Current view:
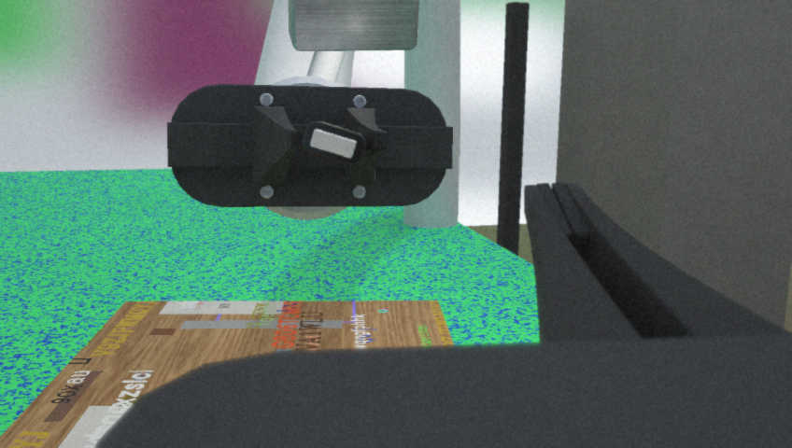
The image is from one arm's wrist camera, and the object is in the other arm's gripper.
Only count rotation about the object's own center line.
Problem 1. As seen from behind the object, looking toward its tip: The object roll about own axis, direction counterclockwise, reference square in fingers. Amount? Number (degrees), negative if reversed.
+16
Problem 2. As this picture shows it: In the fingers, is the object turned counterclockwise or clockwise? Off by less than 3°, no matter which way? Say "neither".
Clockwise
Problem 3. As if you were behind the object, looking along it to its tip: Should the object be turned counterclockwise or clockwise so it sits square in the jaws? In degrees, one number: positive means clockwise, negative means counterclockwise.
+16
